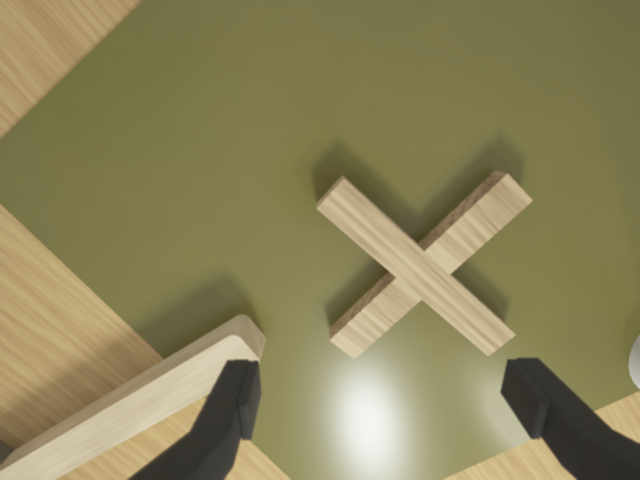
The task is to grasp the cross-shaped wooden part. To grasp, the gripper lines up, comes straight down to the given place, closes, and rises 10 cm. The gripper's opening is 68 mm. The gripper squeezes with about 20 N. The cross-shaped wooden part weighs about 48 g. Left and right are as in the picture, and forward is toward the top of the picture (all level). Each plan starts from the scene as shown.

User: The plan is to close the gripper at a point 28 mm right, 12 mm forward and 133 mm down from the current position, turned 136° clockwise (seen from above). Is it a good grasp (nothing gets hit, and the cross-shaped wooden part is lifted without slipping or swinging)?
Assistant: No.

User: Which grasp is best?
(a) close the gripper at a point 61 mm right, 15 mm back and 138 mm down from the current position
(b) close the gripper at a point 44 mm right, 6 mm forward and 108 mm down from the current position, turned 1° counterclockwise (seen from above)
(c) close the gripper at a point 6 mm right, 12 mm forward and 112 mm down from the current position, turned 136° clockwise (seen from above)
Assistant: (c)

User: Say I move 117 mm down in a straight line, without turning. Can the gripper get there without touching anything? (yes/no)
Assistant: no

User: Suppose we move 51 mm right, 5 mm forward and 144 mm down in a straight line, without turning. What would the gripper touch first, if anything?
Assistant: The cross-shaped wooden part

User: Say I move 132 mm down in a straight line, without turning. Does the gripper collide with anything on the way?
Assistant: Yes
